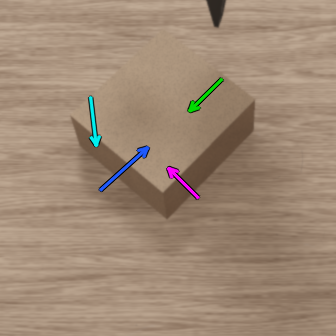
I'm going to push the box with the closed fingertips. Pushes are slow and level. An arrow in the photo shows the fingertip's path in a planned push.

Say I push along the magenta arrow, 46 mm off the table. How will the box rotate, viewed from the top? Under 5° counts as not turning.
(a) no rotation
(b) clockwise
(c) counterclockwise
b
